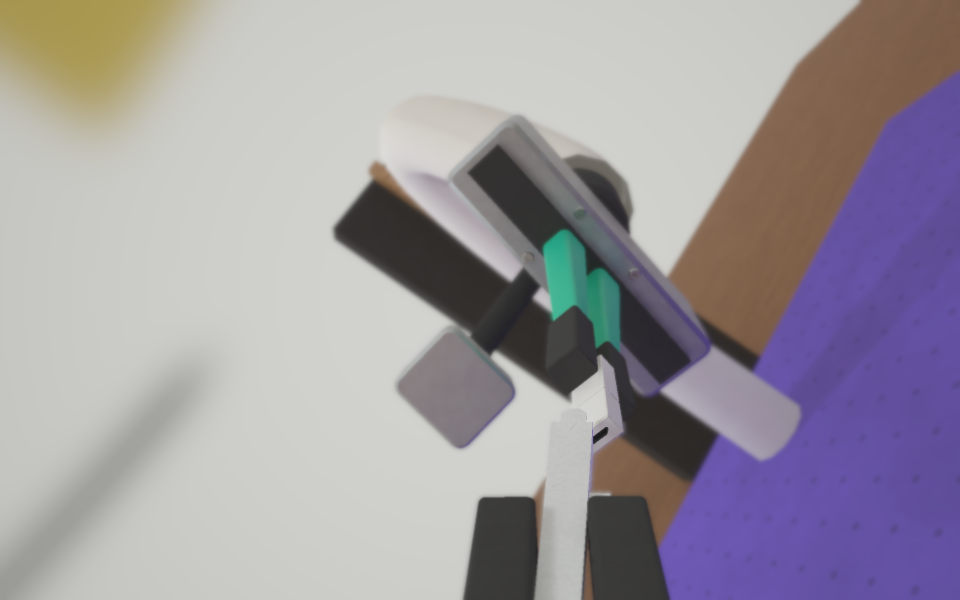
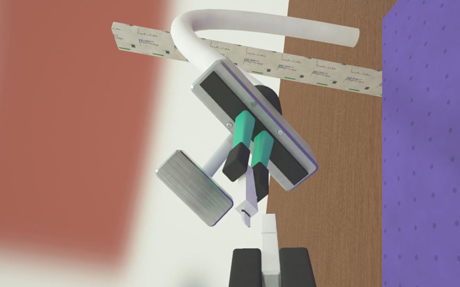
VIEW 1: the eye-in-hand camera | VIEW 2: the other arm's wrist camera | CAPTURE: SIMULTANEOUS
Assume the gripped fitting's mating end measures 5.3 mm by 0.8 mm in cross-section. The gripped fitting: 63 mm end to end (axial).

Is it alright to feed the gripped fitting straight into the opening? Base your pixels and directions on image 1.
No. Swing the gripped fitting's back end 2° to the right, pivoting on its tip. Roll it 39° anticlockwise, as seen from its back end. Move the gripped fitting 4.6 mm to the right and 7.4 mm away from the viewer. Then guide it straight in.
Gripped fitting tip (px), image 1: (574, 409)
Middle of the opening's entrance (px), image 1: (597, 437)
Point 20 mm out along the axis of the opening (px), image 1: (602, 487)
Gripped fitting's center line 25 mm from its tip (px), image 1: (569, 468)
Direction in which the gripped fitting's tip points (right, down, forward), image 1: [0.16, -0.27, 0.95]
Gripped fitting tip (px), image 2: (246, 225)
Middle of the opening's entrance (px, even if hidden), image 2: (268, 225)
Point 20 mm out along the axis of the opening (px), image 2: (267, 202)
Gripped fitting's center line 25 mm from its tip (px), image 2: (246, 197)
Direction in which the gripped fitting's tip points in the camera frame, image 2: [-0.05, 0.28, -0.96]
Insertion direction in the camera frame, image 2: [-0.09, 0.26, -0.96]
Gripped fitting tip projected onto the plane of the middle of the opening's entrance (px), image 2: (246, 227)
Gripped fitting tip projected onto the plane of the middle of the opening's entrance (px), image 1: (574, 406)

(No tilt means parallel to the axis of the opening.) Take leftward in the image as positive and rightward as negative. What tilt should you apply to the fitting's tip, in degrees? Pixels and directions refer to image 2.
2°

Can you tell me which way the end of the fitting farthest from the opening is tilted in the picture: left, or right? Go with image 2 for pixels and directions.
Left
